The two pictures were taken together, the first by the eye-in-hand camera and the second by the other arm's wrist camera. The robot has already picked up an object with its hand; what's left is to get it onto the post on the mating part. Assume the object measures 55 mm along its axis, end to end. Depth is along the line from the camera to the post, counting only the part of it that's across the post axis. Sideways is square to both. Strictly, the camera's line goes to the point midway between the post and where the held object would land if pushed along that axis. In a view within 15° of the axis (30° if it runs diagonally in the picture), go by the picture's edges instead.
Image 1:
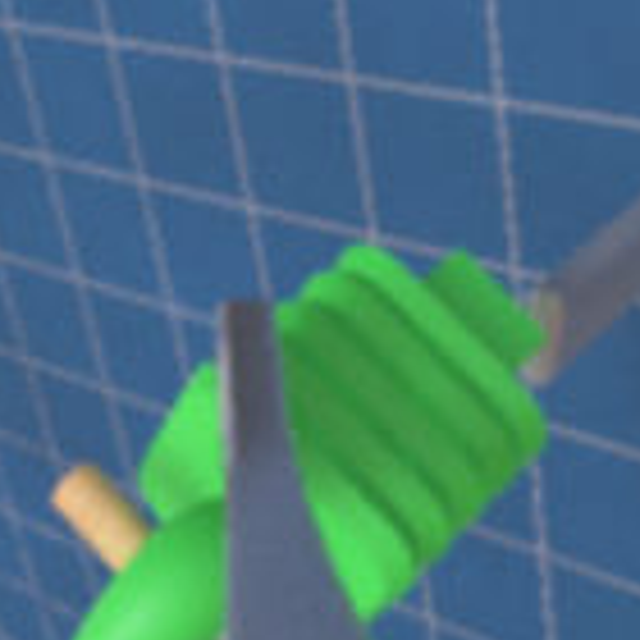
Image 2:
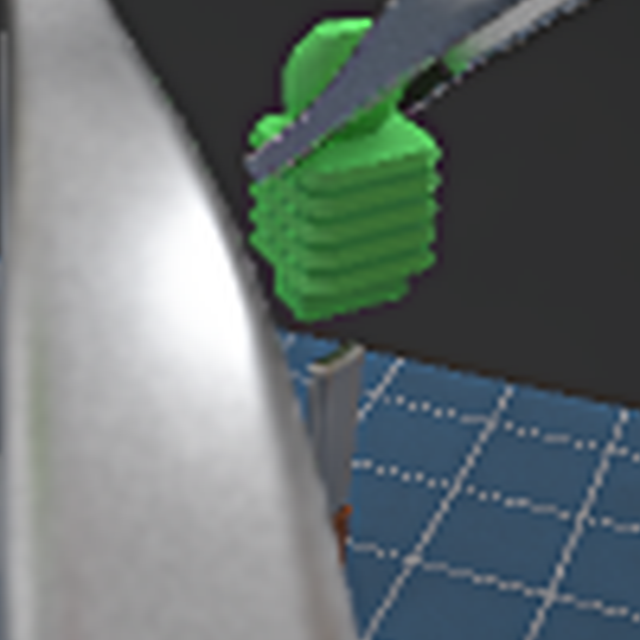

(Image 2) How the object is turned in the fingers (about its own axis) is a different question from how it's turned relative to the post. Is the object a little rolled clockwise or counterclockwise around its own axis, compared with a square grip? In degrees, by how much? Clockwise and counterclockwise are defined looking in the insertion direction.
24.8 degrees clockwise
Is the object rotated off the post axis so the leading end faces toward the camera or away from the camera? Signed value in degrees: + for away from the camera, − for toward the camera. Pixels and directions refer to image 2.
3.7
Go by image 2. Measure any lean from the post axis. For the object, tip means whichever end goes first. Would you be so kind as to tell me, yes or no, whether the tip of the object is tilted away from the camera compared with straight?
Yes
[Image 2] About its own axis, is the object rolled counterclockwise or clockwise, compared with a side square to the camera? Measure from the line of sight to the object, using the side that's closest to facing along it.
Counterclockwise
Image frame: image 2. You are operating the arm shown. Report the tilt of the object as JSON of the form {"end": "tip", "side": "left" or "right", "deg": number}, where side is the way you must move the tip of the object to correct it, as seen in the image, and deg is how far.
{"end": "tip", "side": "left", "deg": 2.5}
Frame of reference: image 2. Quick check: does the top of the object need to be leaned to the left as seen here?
No.
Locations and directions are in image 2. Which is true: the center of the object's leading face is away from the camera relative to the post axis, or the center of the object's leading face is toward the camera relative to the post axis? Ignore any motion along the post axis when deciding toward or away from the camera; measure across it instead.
Away
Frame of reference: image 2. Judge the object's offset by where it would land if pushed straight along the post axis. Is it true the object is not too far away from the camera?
No
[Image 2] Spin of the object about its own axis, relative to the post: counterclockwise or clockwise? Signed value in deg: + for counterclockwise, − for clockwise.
-24.8
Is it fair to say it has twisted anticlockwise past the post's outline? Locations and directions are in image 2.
No
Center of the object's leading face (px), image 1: (460,340)
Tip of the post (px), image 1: (533,342)
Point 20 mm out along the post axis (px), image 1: (430,433)
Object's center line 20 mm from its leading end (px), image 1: (346,445)
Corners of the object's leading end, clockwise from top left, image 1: (460,245), (552,336), (460,426), (379,344)
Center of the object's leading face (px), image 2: (339,293)
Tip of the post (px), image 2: (338,353)
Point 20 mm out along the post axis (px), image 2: (346,260)
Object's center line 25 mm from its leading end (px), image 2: (343,178)
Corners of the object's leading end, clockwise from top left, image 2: (271,291), (373,265), (407,295), (303,324)
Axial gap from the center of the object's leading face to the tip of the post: 10 mm
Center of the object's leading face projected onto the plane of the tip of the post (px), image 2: (335,338)
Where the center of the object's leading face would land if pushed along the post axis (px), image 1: (510,298)
